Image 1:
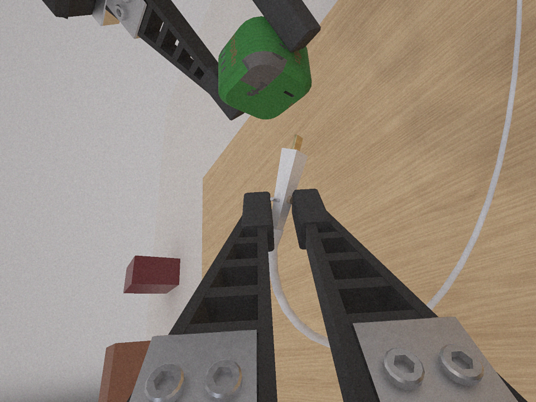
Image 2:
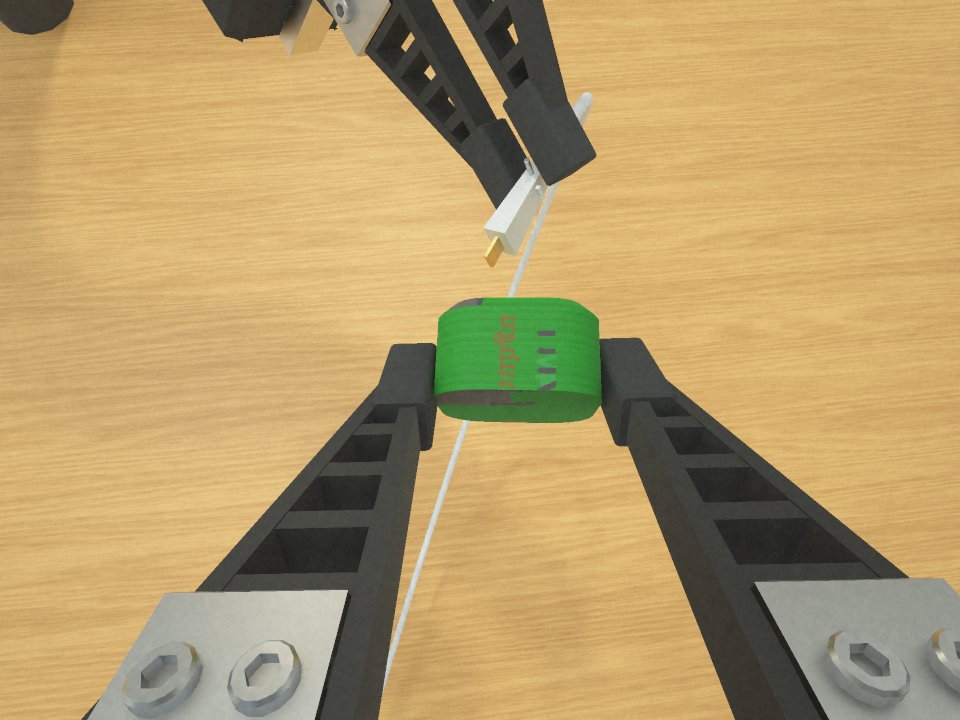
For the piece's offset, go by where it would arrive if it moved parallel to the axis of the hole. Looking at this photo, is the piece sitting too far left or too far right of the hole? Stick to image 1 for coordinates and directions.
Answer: It's sitting too far right.
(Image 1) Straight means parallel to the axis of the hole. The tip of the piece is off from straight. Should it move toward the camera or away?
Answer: away
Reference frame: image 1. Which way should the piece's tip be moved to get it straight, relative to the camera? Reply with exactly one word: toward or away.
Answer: away
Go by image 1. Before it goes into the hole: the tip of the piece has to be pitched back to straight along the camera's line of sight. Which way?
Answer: Away from the lens
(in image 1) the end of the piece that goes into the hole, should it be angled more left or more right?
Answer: left
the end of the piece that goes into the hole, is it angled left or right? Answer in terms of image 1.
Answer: right
